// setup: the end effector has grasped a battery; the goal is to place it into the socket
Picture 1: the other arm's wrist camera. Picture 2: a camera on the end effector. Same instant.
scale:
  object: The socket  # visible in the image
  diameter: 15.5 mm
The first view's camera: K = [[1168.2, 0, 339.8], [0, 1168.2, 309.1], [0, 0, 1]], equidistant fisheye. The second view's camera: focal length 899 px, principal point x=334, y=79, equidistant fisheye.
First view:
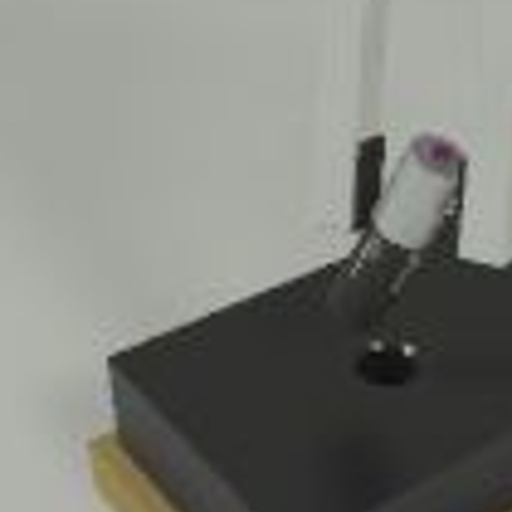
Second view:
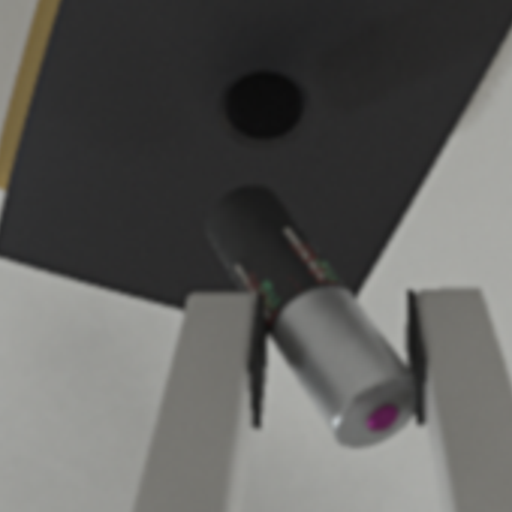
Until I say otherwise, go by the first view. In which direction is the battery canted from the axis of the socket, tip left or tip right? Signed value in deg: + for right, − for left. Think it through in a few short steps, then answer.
Tip at x=355, y=308
50 mm back along its center line: x=440, y=156
If it were straight, that would be at x=362, y=118
The difference has a component of 79.0 px right
At about 4.79 px/mm, that's 79.0 / 4.79 = 16.5 mm
Its rear end leans asin(16.5 / 50) = 19° that way, so its tip points left
Final answer: -19

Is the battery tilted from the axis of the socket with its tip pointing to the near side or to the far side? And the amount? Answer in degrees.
10 deg to the far side

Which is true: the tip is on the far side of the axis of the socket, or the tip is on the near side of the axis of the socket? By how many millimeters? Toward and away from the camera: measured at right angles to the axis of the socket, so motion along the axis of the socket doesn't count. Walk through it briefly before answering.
The first view: tip at x=355, y=308, socket at x=387, y=362
The second view: tip at x=243, y=217, socket at x=264, y=110
Let g be the gap along the axis, d the offset away from the first view's camera, and s the offset to the right in the first view
s ≈ -8.3 mm
In the first view it looks 12.2 mm out along the axis: 0.77 g + 0.63 d + 0.01 s = 12.2
In the second view it looks 18.8 mm out along the axis: 0.52 g - 0.77 d - 0.37 s = 18.8
Solving: g = 21.0 mm, d = -6.2 mm
Final answer: 6.2 mm to the near side

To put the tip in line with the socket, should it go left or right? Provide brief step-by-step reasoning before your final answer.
Tip at x=355, y=308, socket at x=387, y=362
Gap along the axis ≈ 21.0 mm
Pushed straight in, it lands at x=352, y=377
Its miss has a component of 33.5 px left
Scale that way ≈ 4.04 px/mm
Offset = 33.5 / 4.04 = 8.3 mm
Final answer: Right
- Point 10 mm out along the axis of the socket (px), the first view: x=389, y=331
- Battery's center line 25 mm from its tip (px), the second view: x=303, y=305
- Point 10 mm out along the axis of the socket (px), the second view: x=265, y=138
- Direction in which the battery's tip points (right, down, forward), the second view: [-0.45, -0.44, 0.77]
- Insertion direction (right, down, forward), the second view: [-0.09, -0.49, 0.87]
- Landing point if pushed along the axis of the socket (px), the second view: x=242, y=151
